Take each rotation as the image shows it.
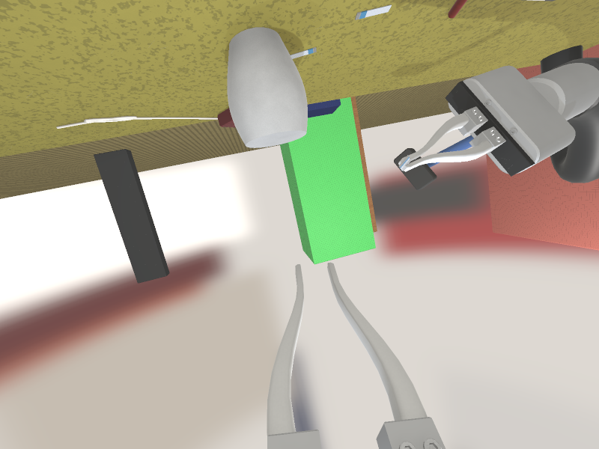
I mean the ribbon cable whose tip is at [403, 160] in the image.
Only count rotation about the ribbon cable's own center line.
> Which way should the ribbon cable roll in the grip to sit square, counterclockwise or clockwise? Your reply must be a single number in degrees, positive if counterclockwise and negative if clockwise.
-17

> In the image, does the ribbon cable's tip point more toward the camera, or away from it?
toward
